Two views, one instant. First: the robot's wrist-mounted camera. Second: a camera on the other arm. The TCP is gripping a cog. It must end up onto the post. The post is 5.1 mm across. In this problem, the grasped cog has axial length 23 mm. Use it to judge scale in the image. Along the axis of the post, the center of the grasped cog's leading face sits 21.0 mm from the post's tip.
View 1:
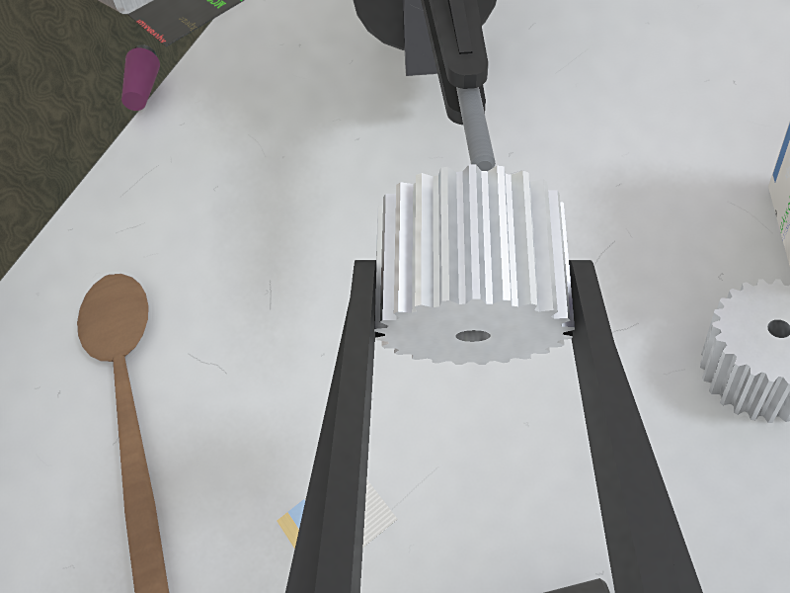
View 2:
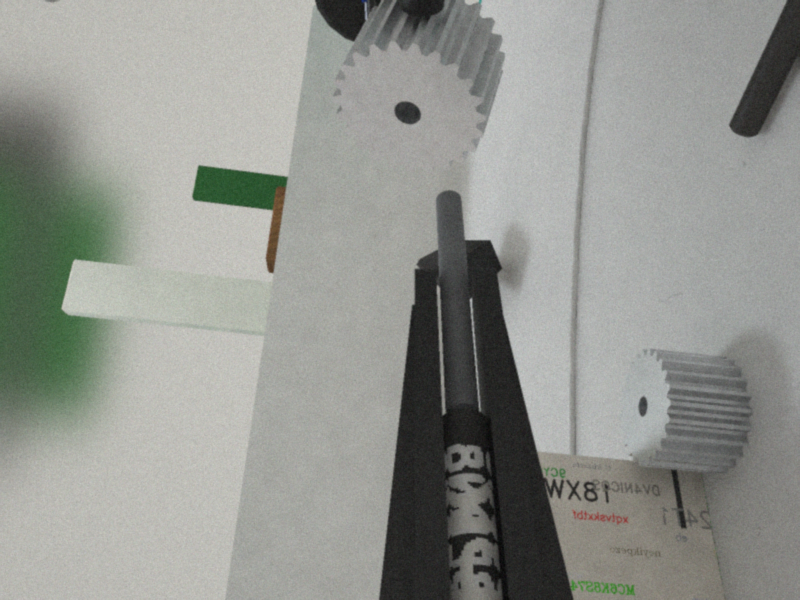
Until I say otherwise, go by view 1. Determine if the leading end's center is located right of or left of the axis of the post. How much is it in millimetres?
4.5 mm left
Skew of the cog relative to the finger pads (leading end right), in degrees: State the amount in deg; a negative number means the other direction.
0
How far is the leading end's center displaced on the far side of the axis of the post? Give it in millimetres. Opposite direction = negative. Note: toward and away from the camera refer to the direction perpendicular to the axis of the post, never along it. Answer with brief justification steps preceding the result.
View 1: leading end at [469, 215], post at [483, 167]
View 2: leading end at [407, 112], post at [448, 197]
Let g be the gap along the axis, d the offset away from view 1's camera, and s the offset to the right in view 1
s ≈ -4.5 mm
In view 1 it looks 7.9 mm out along the axis: 0.69 g + 0.72 d + 0.02 s = 7.9
In view 2 it looks -7.5 mm across the axis (right is positive): 0.96 d - 0.27 s = -7.5
Solving: g = 21.1 mm, d = -9.1 mm
Answer: -9.1
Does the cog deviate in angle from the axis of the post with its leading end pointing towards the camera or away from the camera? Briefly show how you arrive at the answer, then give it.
Leading end at [469, 215]
20 mm back along its center line: [472, 318]
If it were straight, that would be at [485, 302]
The difference has a component of 16.3 px away from the camera
At about 3.45 px/mm, that's 16.3 / 3.45 = 4.7 mm
Its rear end leans asin(4.7 / 20) = 14° that way, so its leading end points towards the camera
Answer: Towards
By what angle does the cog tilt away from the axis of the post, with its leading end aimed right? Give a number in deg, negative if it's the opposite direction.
8
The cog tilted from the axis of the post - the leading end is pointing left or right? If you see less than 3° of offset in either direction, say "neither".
Right
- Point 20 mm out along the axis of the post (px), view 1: [498, 238]
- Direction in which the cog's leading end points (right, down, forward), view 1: [0.01, -0.92, 0.40]
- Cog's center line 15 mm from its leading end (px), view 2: [424, 72]
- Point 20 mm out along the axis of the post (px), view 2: [444, 139]
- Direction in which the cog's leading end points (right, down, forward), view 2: [-0.26, 0.75, -0.61]
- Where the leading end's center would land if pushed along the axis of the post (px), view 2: [407, 173]
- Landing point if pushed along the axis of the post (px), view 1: [456, 139]
